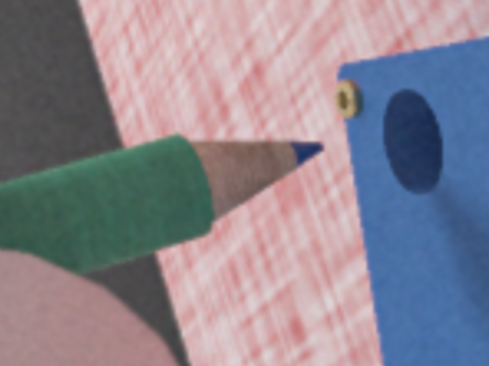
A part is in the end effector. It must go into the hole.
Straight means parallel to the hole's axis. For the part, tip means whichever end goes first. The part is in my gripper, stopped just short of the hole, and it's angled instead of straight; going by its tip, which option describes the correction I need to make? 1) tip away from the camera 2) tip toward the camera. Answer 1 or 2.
1

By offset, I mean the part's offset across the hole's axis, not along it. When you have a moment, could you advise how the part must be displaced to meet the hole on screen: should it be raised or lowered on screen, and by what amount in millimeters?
Lowered, 1.7 mm

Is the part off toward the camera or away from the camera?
away from the camera

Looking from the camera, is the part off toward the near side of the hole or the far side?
Far side

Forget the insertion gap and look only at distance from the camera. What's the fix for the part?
Move it toward the camera.

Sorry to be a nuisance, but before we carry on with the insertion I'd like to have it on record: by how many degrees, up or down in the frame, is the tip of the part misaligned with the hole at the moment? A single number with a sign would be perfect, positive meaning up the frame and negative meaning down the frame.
+6°
